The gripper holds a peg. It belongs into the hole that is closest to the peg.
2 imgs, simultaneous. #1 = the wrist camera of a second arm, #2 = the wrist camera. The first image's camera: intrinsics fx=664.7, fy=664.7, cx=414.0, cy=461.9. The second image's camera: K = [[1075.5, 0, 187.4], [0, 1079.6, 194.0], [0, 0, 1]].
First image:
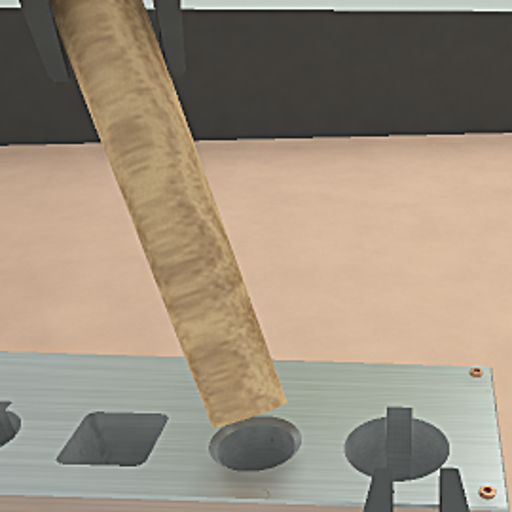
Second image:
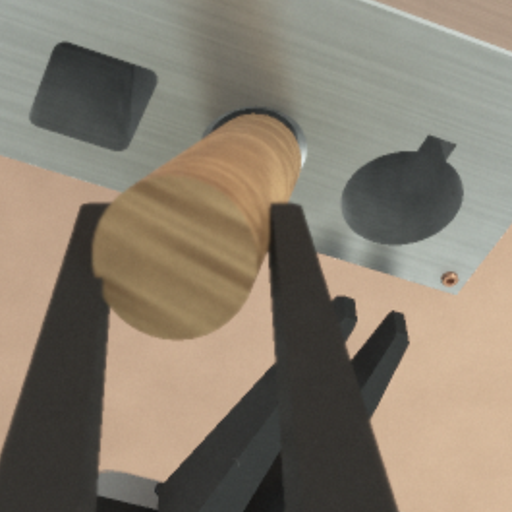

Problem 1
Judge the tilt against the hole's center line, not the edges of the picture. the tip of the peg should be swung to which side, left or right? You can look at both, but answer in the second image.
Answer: left
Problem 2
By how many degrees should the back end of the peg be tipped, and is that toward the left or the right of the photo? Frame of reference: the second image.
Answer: 5.9°, toward the right.
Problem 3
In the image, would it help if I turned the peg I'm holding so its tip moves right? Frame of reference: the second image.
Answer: No
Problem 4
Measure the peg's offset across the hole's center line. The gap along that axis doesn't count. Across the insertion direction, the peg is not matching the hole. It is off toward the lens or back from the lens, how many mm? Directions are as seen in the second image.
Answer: Toward the lens, 2.9 mm.
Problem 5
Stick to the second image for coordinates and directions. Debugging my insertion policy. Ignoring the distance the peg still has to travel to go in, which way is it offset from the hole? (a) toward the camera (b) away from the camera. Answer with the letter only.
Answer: a
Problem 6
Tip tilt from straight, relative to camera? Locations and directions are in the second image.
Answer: 31.6° away from the camera.
